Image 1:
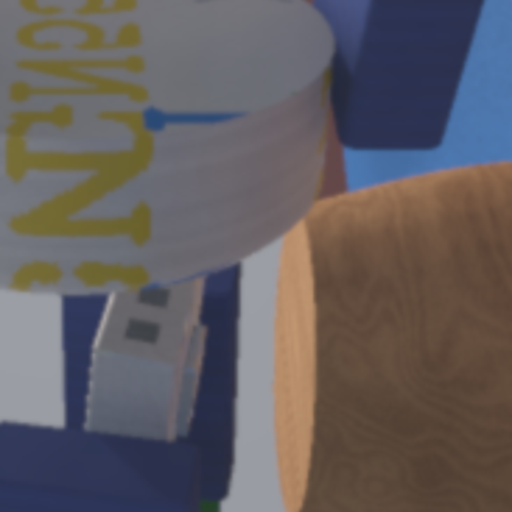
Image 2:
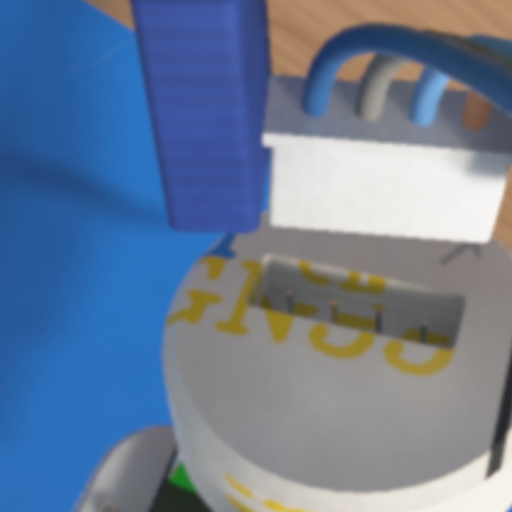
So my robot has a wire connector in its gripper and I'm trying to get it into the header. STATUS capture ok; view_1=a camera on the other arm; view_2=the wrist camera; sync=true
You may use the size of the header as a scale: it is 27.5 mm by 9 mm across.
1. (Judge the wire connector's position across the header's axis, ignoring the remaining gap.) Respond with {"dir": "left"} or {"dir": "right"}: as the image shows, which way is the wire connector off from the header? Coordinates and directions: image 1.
{"dir": "right"}

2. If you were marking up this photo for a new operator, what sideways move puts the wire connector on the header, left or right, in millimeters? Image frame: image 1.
Left, 5 mm

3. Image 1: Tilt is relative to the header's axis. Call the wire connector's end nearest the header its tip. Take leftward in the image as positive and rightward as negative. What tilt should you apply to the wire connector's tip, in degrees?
4°

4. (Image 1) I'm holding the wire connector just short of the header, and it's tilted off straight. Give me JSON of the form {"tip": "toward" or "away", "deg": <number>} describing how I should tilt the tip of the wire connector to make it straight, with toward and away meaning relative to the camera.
{"tip": "away", "deg": 5}

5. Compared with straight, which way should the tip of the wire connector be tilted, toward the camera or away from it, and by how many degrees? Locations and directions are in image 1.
Away from the camera, 5°

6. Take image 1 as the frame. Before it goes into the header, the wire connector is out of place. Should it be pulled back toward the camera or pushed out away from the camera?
Pulled back
